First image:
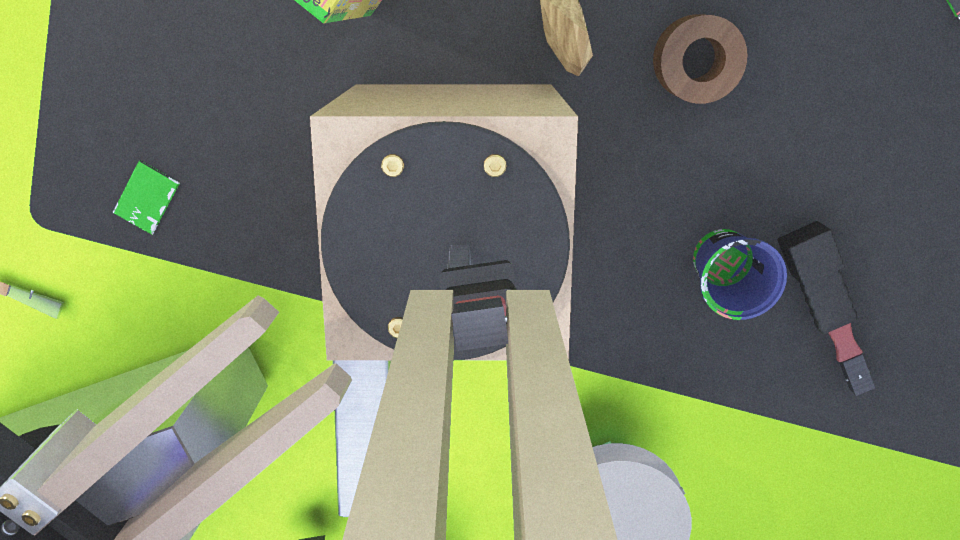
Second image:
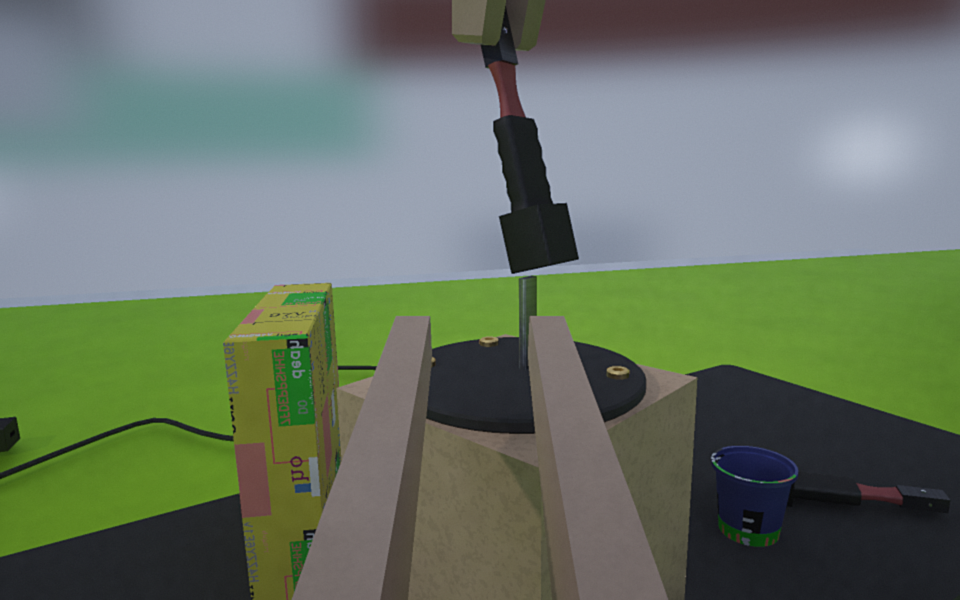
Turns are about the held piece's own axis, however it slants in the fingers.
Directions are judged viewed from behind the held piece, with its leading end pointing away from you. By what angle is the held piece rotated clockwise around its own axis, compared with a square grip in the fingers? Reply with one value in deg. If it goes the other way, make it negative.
-8.2
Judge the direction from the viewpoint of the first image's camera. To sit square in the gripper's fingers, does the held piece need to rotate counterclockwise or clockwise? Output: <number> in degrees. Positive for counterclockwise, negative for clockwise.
-8.2
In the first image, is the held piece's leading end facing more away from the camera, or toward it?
Away
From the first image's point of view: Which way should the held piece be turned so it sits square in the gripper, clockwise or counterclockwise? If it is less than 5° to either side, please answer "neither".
Clockwise
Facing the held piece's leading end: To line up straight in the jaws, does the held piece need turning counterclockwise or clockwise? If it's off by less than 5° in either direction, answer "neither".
Counterclockwise
